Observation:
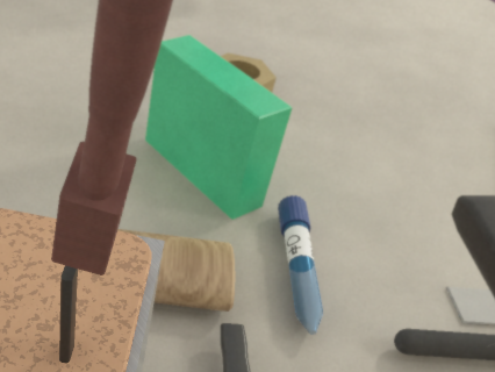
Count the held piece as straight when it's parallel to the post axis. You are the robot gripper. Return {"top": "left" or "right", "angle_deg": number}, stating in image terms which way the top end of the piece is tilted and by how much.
{"top": "right", "angle_deg": 4}

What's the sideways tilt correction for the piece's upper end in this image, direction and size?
Left, 4°

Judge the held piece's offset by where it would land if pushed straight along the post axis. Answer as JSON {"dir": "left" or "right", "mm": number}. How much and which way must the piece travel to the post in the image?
{"dir": "left", "mm": 2.8}

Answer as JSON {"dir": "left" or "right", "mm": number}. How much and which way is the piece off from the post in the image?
{"dir": "right", "mm": 2.8}

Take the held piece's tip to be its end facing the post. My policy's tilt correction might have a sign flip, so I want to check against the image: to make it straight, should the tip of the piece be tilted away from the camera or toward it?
The tip should be tilted toward the camera.

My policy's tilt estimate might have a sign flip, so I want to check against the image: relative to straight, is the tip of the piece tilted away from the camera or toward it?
The tip is tilted away from the camera.
